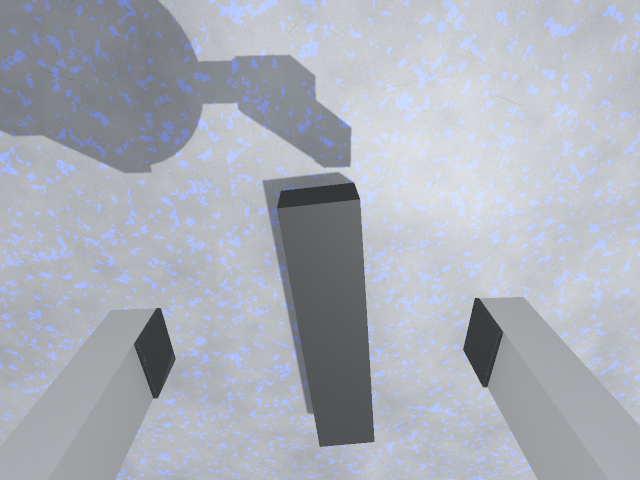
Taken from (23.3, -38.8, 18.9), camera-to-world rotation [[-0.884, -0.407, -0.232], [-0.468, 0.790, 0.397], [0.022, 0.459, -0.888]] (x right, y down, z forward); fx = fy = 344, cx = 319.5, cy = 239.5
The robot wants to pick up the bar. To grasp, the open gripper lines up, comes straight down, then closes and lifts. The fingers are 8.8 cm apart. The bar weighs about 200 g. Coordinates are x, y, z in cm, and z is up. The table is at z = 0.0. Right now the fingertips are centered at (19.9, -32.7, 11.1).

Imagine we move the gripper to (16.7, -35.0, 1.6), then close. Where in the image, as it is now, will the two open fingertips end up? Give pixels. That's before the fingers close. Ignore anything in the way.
(306, 198) and (470, 193)

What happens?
A finger hits the bar on the way in.

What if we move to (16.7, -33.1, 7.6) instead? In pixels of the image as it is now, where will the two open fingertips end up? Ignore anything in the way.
(281, 291) and (501, 284)

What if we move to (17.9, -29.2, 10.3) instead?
(202, 401) and (441, 392)

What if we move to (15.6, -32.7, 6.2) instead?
(302, 289) and (497, 283)
